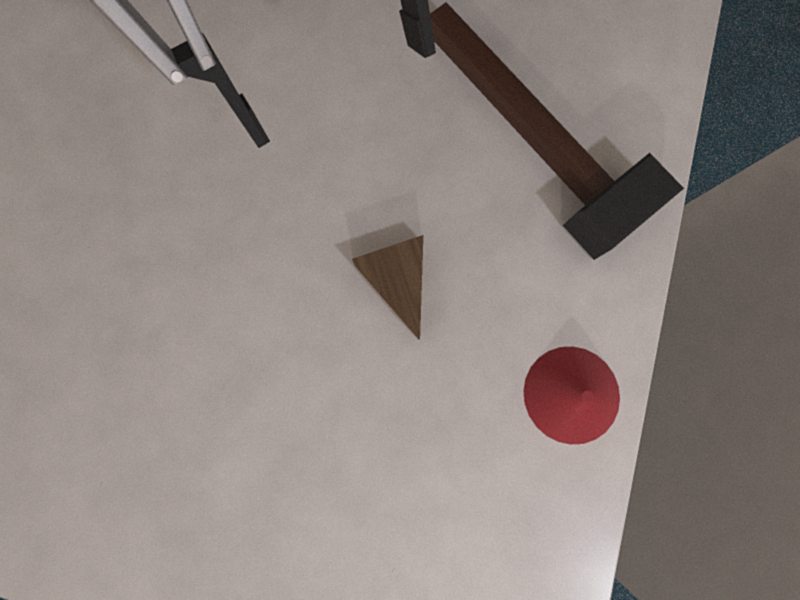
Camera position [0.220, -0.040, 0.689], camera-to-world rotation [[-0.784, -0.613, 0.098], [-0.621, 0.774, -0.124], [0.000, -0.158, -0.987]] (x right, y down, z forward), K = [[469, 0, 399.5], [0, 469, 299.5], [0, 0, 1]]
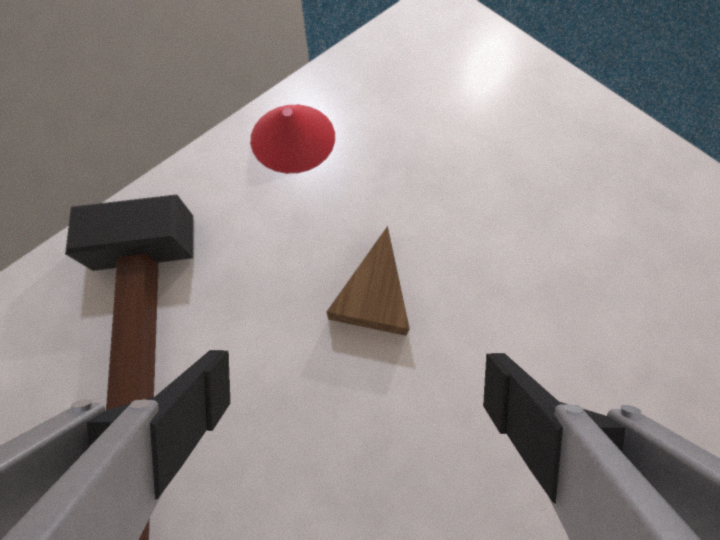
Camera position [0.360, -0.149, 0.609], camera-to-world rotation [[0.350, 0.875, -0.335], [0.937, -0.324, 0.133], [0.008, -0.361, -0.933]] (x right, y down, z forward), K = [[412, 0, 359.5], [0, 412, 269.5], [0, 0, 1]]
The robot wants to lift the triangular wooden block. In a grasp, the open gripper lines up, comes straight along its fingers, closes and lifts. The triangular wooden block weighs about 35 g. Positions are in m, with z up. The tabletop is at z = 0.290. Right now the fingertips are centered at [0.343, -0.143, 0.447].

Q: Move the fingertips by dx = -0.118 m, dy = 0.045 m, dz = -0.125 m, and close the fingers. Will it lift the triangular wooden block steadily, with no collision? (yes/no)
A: no

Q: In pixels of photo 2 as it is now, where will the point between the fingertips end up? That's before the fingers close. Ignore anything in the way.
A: [358, 229]

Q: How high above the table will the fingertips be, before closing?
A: 0.032 m
